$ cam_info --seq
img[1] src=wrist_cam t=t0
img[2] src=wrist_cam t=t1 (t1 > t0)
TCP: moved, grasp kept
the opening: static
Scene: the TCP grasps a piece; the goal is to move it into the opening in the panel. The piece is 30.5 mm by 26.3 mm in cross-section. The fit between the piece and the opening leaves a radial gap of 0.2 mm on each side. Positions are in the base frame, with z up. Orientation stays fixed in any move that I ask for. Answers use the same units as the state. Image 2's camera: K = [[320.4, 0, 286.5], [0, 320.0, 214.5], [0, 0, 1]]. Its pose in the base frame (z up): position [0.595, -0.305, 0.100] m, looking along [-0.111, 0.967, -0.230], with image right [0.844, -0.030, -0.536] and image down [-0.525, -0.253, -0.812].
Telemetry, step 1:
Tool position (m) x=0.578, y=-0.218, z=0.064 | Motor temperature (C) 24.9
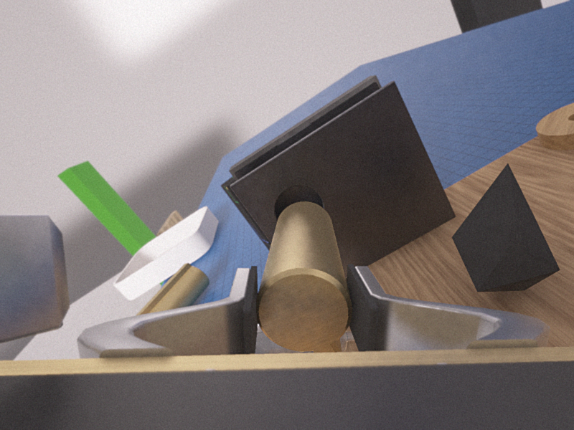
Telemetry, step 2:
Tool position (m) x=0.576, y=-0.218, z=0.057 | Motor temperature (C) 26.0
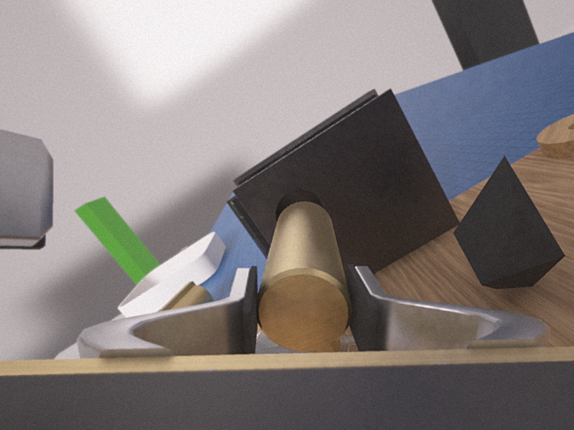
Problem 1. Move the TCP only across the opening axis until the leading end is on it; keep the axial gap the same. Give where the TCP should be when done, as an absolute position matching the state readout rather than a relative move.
x=0.576, y=-0.218, z=0.057
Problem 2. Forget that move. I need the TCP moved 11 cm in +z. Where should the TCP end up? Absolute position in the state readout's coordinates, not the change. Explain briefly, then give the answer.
Now at x=0.576, y=-0.218, z=0.057
Move by x=0.000, y=0.000, z=0.110
x: 0.576 + 0.000 = 0.576
y: -0.218 + 0.000 = -0.218
z: 0.057 + 0.110 = 0.167
Final answer: x=0.576, y=-0.218, z=0.167
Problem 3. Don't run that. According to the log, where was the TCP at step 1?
x=0.578, y=-0.218, z=0.064
